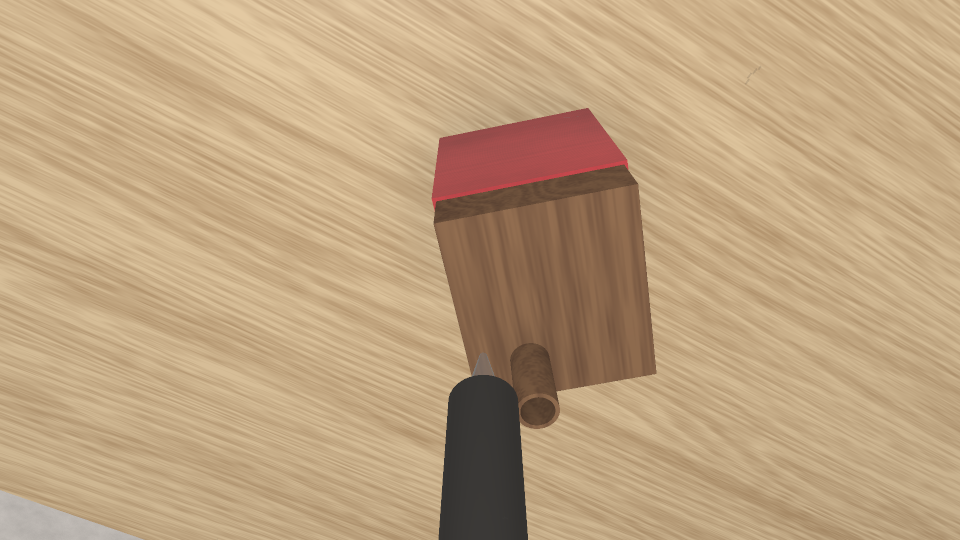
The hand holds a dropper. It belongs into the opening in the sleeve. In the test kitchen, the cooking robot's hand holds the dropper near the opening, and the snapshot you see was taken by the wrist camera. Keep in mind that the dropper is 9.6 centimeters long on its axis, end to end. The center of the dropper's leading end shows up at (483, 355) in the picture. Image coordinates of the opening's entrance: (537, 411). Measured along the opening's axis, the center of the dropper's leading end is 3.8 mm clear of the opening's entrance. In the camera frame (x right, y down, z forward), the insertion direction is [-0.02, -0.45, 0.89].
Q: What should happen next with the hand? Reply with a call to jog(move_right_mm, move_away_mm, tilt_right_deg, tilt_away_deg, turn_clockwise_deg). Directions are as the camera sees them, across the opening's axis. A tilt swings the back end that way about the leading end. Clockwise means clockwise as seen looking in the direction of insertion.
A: jog(13.2, 23.2, 2, -2, 0)
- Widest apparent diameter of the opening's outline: 35 px
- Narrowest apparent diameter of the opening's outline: 28 px
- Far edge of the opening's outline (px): (539, 425)
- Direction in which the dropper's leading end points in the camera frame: [0.00, -0.48, 0.88]
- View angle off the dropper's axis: 36°
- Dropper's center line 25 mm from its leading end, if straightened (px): (485, 416)
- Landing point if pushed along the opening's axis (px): (482, 347)
